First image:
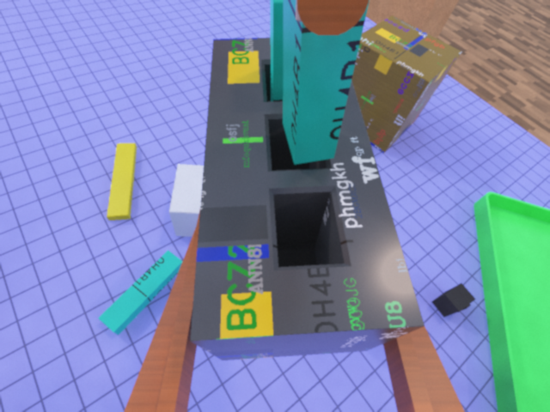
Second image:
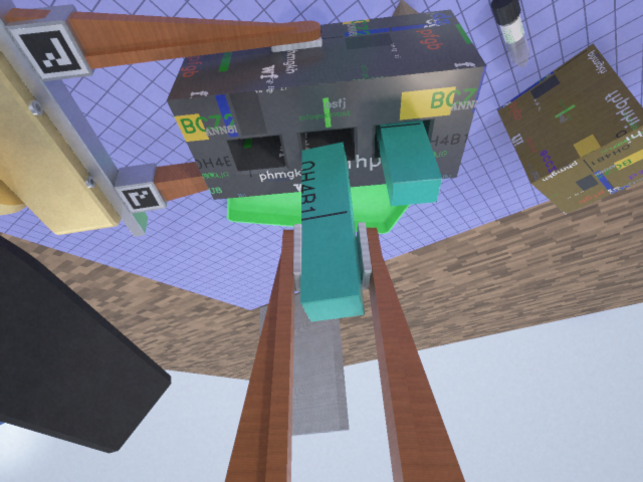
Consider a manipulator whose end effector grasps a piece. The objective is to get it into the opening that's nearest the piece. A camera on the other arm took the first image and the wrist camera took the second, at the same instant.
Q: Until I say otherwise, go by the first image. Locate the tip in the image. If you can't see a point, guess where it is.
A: (307, 140)
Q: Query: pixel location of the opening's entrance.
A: (296, 139)
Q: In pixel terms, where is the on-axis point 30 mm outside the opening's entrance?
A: (306, 32)
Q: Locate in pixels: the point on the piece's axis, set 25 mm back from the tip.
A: (315, 55)
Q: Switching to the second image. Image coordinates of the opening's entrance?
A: (328, 149)
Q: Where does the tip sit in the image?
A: (325, 157)
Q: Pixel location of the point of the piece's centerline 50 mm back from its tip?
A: (331, 266)
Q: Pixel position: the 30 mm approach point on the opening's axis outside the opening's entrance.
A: (332, 208)
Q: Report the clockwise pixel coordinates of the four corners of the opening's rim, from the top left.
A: (299, 134), (354, 129), (355, 162), (305, 166)
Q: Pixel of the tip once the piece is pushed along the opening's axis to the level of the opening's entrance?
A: (325, 155)
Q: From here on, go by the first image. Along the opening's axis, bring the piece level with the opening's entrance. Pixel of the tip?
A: (306, 143)
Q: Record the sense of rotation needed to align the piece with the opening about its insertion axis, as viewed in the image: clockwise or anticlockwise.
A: clockwise
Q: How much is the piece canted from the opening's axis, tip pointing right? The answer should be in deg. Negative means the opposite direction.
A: 1
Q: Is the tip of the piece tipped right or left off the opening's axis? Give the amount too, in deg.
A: right, 1°
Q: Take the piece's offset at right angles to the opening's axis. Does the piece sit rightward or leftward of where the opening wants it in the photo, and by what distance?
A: Rightward, 3.1 mm
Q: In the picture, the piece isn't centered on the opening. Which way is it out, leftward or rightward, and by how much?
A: Rightward, 3.1 mm
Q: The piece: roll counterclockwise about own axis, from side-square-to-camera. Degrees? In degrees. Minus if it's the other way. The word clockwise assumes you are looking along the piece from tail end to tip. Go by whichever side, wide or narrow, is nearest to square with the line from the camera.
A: 18
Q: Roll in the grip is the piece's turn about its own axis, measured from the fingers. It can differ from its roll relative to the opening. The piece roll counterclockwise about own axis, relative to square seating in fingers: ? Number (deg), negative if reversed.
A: 12
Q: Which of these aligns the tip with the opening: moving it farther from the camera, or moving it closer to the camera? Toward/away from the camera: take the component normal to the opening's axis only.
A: farther
